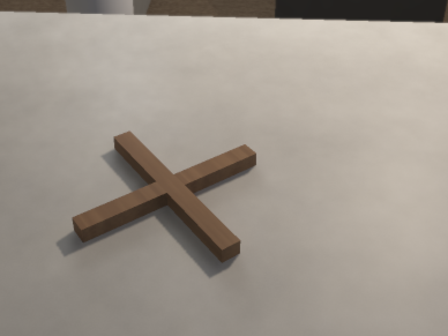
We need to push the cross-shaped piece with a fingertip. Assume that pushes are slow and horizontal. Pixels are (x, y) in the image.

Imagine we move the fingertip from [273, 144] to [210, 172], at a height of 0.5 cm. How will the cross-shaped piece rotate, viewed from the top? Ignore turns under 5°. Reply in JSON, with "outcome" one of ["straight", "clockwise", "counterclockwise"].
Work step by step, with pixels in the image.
In the image, it goes mostly left.
The center of mass is at [170, 189].
The push's line passes through the center of mass.
Pushing left, through the center of mass, slides it with almost no turn.
Answer: {"outcome": "straight"}
